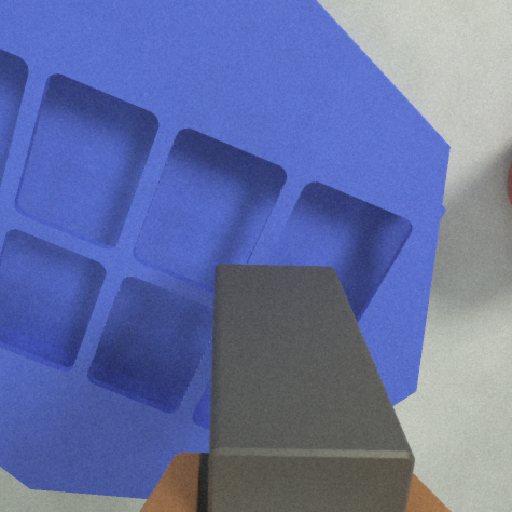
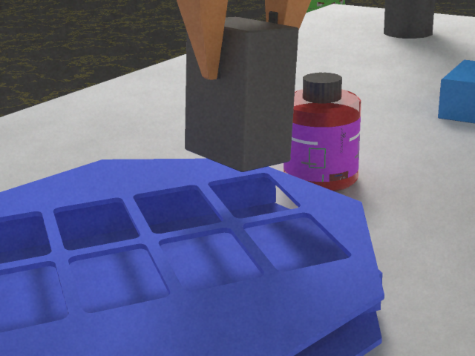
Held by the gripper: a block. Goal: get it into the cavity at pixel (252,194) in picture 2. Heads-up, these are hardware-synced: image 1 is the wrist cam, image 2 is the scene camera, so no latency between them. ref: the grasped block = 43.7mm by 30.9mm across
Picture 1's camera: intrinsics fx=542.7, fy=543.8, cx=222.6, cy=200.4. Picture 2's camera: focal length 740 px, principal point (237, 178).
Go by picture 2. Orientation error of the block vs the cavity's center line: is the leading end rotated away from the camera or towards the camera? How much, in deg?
5 degrees towards
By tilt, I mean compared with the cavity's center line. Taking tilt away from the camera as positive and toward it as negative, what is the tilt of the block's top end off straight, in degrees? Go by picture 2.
+5°
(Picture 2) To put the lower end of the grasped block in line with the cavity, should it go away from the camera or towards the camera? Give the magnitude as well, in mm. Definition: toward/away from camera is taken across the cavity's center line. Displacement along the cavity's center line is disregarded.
16.4 mm away
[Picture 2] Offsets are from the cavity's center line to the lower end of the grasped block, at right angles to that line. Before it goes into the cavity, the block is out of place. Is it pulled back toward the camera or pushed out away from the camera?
Pulled back
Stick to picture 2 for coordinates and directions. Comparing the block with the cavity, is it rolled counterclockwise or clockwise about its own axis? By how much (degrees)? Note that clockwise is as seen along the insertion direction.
20 degrees counterclockwise
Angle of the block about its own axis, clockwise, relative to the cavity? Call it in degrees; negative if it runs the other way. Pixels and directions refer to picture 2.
-20
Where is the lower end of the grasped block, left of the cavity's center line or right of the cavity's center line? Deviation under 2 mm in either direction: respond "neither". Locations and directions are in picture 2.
Left
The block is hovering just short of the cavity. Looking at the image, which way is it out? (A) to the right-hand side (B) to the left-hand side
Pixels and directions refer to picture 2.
B
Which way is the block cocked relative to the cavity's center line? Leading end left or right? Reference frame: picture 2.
Left
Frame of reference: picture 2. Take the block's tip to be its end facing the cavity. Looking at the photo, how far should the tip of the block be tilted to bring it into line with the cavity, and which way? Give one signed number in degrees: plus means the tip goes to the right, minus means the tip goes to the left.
4°
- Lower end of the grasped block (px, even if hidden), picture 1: (270, 337)
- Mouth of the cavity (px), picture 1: (327, 266)
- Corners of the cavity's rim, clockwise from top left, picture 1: (308, 177), (417, 223), (344, 346), (245, 306)
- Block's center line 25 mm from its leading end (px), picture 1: (280, 401)
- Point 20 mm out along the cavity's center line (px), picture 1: (332, 300)
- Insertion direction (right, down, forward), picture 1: [0.11, -0.36, 0.93]
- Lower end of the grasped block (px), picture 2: (236, 155)
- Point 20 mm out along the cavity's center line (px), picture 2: (251, 157)
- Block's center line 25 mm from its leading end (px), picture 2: (238, 103)
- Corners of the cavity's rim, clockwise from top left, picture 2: (206, 182), (266, 171), (303, 207), (236, 219)
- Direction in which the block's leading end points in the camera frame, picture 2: [-0.04, 0.95, 0.32]
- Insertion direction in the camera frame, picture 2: [0.03, 0.92, 0.40]
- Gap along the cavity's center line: 28.1 mm
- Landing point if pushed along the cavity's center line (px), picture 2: (238, 208)
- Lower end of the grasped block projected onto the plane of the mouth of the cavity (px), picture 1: (273, 285)
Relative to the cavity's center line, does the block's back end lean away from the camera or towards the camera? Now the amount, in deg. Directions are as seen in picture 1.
1 degree towards
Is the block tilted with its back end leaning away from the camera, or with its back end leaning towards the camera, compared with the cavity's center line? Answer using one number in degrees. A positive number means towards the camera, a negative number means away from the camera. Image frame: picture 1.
1
